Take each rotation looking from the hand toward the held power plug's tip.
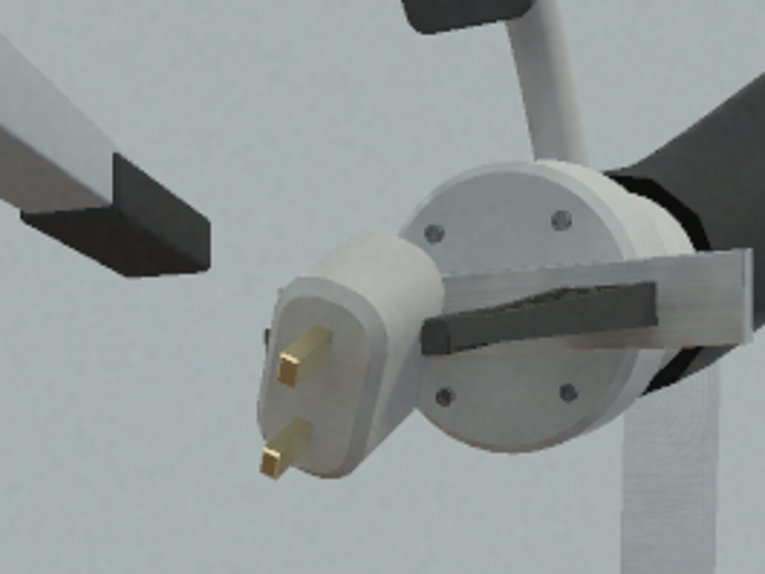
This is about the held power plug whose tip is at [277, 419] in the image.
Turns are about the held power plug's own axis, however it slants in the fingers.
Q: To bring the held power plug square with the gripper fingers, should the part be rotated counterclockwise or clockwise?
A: clockwise
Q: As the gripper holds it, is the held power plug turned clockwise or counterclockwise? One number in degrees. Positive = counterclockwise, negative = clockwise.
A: 27
